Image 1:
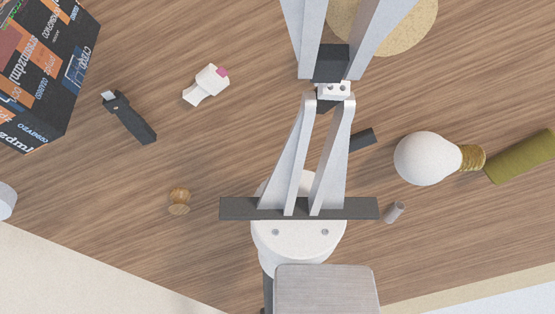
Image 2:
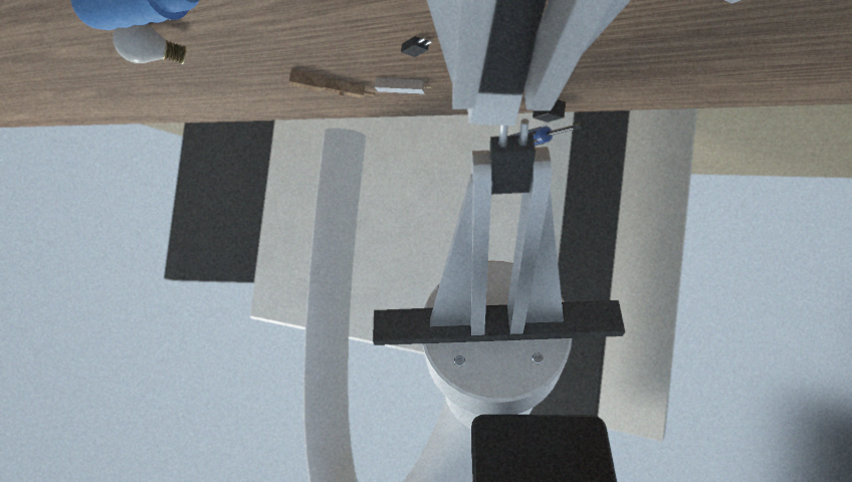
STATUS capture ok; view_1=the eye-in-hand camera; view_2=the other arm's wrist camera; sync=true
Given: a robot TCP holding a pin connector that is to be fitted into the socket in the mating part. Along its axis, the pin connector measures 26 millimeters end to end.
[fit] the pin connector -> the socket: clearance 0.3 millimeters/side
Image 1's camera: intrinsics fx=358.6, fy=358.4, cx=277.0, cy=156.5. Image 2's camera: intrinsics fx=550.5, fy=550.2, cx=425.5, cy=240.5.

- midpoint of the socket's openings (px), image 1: (336, 87)
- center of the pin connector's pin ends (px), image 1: (322, 84)
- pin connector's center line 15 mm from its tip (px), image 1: (327, 67)
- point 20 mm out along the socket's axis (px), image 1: (353, 72)
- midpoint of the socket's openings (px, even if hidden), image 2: (491, 116)
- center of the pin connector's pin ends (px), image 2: (514, 122)
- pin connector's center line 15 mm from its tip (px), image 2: (511, 160)
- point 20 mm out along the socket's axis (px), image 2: (479, 174)
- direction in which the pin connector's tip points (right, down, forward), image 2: [-0.07, -0.51, -0.86]
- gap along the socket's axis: 1.7 mm
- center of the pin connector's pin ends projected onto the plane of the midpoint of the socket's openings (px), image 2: (516, 116)
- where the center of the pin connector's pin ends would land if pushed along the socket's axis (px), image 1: (321, 85)
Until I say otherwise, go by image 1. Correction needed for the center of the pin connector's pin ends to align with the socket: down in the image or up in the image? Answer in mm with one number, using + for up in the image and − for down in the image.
-0.6
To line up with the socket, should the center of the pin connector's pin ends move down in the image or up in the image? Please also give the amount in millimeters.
0.6 mm down
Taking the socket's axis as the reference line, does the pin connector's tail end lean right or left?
left
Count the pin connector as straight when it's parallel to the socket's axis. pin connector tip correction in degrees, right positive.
-8
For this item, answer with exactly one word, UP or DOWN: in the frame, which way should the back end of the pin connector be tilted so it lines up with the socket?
DOWN
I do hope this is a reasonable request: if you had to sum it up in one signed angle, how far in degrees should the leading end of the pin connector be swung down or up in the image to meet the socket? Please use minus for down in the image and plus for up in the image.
+7°
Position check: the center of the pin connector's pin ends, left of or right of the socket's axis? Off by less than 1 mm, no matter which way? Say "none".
left
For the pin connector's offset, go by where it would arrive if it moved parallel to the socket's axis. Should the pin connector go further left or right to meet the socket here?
right
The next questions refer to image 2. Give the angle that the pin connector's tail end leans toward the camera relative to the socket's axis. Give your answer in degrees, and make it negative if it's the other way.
-9
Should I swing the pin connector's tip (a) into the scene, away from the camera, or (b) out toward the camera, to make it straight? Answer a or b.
a
